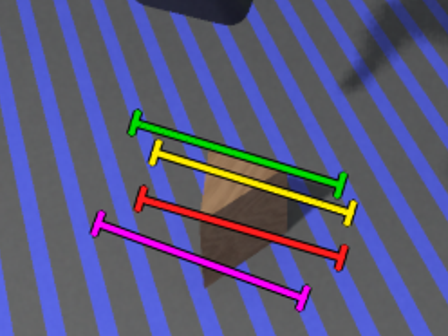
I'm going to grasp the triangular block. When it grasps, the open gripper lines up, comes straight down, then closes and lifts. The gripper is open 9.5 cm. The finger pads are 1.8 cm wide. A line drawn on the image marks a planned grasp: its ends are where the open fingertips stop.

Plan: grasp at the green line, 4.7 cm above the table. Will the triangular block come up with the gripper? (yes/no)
no
